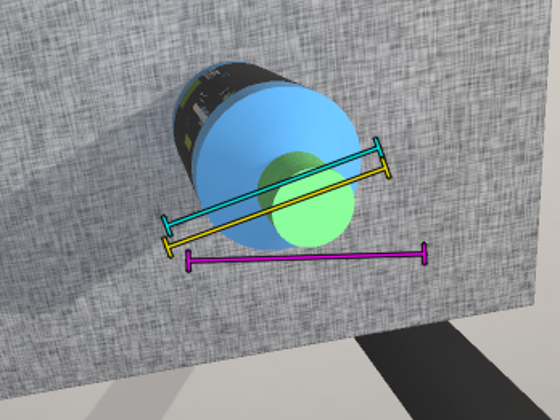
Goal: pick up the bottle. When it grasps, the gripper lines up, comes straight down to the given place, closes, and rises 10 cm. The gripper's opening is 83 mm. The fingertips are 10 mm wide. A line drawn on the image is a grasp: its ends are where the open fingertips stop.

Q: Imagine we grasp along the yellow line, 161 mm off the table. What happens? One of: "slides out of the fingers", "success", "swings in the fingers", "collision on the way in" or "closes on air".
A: success
